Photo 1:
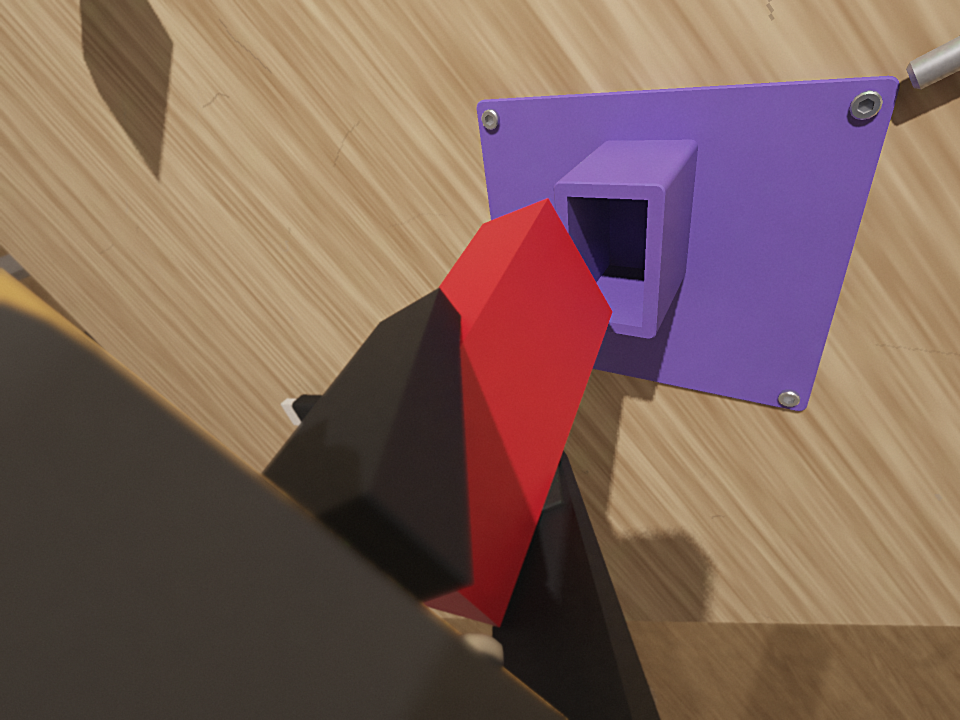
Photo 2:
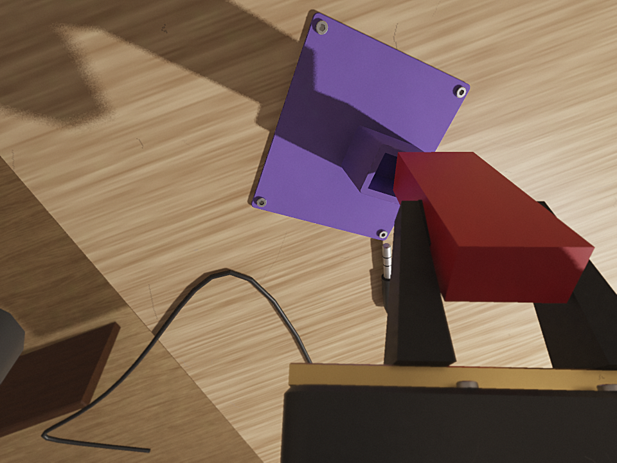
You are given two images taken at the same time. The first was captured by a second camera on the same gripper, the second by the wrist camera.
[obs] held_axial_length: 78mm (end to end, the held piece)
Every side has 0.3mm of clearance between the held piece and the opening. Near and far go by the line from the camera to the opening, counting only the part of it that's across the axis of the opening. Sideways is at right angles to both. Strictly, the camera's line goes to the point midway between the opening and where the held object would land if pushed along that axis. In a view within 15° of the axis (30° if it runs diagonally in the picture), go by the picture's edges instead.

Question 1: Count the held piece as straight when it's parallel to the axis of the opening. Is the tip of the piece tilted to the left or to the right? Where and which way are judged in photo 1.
The tip is tilted to the left.
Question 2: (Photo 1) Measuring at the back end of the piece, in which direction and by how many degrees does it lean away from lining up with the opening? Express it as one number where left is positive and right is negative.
-10°
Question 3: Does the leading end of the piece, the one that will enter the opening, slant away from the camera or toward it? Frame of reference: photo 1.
toward
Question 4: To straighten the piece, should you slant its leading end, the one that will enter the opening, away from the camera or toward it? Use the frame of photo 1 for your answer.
away
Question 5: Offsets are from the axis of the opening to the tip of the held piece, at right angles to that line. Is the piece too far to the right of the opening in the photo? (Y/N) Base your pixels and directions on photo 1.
N
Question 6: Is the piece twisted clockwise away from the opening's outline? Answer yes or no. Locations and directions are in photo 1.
No
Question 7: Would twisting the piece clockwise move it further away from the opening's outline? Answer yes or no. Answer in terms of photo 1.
No
